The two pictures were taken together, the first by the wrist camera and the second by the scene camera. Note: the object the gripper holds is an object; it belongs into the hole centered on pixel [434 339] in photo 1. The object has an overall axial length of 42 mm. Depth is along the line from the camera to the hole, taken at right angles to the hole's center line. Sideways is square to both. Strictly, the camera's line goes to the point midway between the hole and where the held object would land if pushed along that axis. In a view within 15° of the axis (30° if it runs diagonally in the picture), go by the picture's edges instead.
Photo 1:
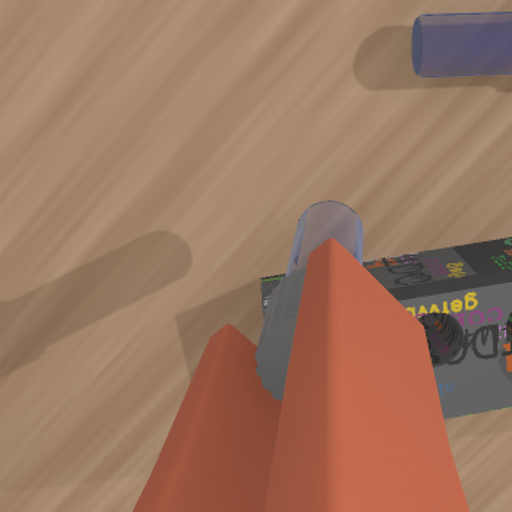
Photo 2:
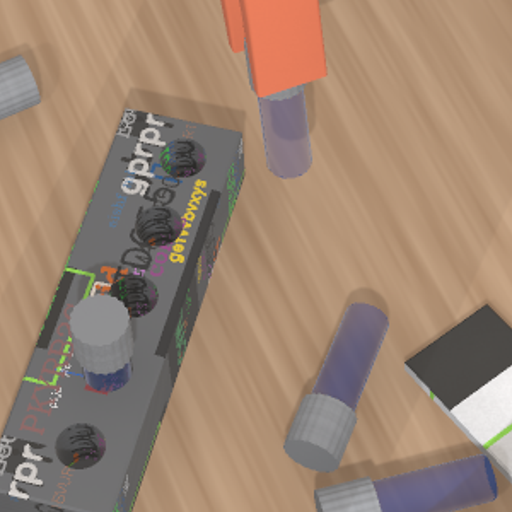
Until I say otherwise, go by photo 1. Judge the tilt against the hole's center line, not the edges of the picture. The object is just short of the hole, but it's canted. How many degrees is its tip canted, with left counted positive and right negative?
-11°
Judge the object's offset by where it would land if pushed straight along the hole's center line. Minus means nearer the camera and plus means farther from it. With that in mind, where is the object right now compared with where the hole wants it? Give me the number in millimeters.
-34 mm
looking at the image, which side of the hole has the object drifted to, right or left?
left
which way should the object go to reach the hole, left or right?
right
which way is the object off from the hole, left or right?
left
